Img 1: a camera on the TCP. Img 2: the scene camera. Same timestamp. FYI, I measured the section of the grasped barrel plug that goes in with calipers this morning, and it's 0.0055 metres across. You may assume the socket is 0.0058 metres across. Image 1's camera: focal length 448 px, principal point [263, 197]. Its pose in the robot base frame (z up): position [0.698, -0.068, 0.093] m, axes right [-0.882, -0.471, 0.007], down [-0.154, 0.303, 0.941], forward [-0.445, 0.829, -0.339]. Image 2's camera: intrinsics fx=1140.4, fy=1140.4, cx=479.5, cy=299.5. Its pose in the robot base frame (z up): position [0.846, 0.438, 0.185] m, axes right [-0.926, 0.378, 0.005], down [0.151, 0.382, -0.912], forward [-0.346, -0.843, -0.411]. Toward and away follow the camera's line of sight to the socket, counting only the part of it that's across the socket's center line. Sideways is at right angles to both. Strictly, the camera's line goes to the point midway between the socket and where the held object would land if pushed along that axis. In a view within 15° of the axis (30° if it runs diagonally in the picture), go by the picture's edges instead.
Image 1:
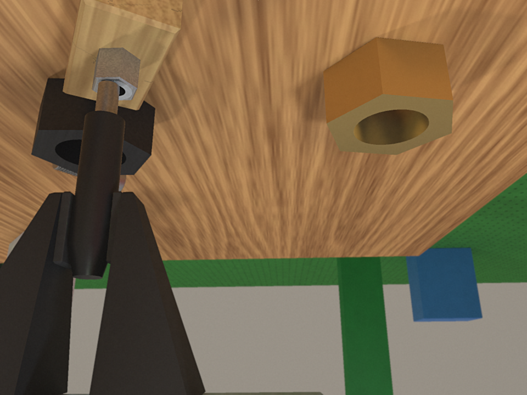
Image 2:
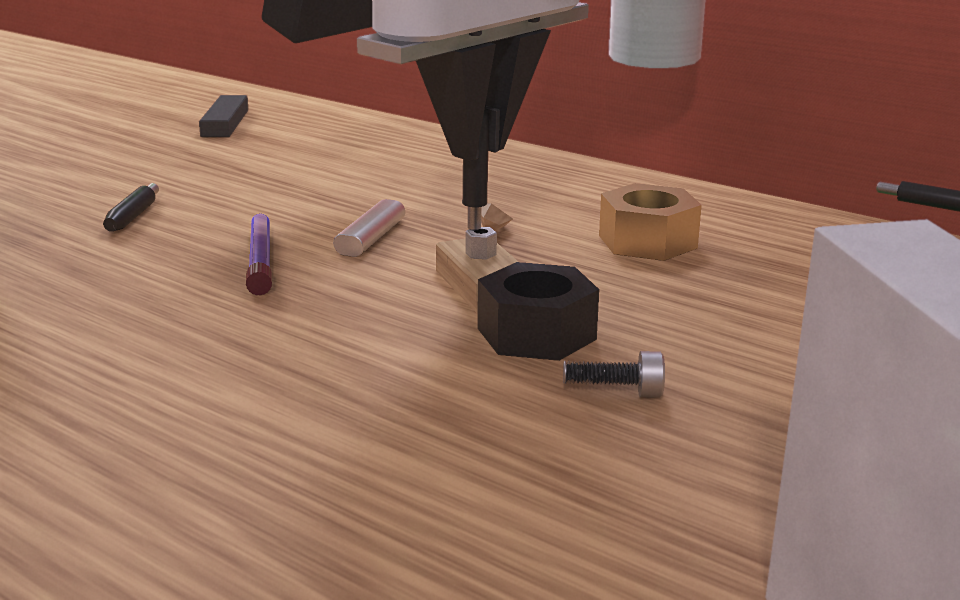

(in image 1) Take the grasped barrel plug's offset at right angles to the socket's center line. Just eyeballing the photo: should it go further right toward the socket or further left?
It should go further right.

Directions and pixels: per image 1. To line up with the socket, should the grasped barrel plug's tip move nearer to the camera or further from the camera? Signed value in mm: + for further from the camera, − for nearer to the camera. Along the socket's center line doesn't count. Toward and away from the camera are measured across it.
2.9

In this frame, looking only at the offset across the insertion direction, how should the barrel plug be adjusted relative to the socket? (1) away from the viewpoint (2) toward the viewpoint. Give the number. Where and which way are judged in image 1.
1

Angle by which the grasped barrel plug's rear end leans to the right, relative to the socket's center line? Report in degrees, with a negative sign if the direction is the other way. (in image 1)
1
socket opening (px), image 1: [114, 90]
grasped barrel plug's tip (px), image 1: [109, 83]
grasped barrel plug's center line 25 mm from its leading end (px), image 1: [99, 170]
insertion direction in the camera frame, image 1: [-0.01, -0.94, 0.34]
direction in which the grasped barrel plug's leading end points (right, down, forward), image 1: [-0.02, -0.94, 0.33]
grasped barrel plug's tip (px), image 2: [474, 229]
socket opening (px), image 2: [481, 231]
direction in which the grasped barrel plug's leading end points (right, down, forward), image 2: [-0.02, 0.91, 0.41]
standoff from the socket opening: 0.2 mm
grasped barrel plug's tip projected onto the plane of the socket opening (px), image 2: [474, 229]
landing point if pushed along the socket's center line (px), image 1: [109, 83]

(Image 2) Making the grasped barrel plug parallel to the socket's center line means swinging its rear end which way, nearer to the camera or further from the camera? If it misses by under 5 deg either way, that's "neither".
neither

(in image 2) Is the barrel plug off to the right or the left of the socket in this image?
The left

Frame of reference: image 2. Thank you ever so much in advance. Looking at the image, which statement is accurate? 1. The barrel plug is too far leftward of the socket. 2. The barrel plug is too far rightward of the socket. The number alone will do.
1

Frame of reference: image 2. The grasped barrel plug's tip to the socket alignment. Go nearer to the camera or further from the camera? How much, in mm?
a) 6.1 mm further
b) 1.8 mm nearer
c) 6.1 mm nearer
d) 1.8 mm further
b

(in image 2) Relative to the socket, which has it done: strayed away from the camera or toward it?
away
